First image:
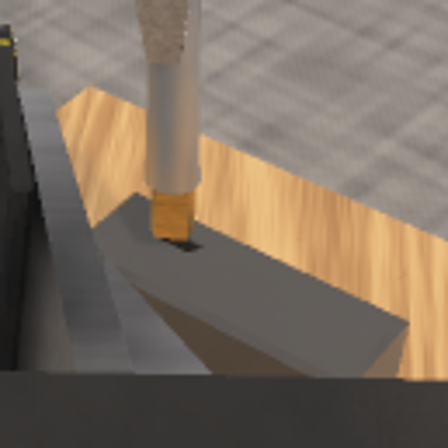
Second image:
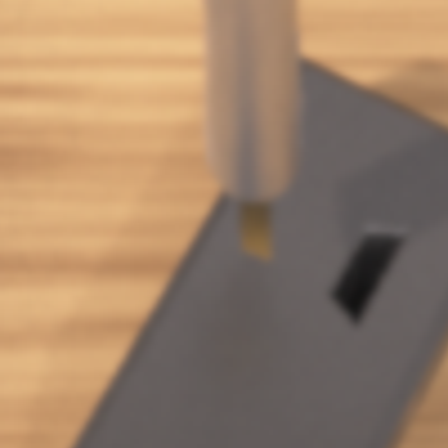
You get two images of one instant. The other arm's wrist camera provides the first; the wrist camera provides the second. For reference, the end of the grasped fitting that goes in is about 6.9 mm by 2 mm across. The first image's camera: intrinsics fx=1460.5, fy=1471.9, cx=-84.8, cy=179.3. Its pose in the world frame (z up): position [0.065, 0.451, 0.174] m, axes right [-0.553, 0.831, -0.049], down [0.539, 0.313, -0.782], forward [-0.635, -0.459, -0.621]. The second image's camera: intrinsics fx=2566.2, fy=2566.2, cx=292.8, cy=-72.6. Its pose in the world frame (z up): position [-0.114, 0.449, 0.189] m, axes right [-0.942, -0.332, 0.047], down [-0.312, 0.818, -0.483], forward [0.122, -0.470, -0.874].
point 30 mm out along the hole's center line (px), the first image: (191, 87)
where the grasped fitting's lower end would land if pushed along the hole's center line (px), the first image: (168, 272)
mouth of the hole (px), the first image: (178, 240)
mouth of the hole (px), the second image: (365, 269)
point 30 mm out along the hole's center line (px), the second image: (400, 90)
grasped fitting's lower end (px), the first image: (171, 234)
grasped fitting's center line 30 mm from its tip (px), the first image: (173, 78)
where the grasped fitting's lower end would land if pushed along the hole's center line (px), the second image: (252, 259)
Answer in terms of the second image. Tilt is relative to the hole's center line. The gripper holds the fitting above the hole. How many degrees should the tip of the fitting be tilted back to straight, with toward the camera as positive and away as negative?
-2°
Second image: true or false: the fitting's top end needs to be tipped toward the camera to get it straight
true
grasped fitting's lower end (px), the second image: (256, 217)
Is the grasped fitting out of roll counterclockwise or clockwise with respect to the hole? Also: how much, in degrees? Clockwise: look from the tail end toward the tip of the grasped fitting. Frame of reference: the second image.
counterclockwise, 27°
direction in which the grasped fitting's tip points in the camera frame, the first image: [0.11, 0.76, 0.64]
